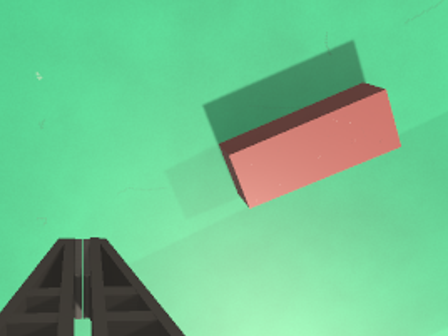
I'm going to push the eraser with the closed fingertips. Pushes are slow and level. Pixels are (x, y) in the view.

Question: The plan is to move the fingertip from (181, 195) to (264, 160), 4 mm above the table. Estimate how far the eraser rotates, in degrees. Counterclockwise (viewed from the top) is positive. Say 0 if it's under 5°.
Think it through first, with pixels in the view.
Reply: In the view, it goes mostly right.
The center of mass is at (306, 145).
The push's line passes through the center of mass.
Pushing right, through the center of mass, slides it with almost no turn.
Answer: 0
